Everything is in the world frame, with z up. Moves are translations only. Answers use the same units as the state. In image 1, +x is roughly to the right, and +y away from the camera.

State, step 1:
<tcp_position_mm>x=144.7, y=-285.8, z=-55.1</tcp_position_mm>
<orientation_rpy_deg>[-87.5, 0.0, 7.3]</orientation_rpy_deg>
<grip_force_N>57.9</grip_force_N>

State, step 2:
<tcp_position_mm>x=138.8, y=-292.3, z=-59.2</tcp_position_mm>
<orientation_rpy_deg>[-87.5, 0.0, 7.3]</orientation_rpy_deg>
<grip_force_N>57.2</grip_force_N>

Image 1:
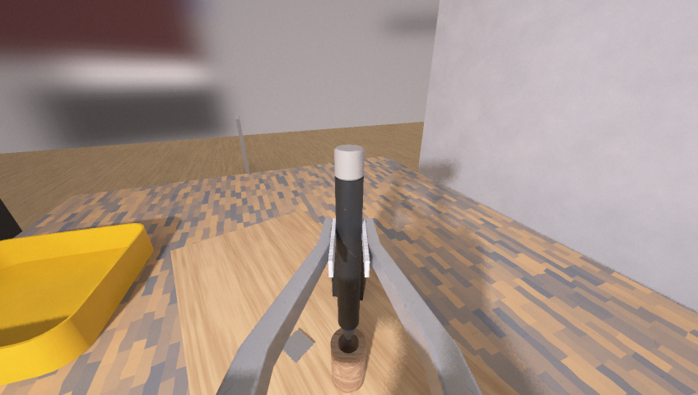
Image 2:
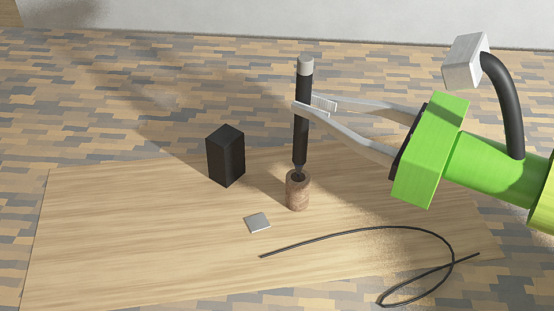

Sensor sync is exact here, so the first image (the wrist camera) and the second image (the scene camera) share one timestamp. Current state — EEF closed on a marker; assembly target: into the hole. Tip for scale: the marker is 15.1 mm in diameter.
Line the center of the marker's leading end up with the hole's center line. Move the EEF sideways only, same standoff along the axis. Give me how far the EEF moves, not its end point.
x=0.0, y=0.0, z=0.0
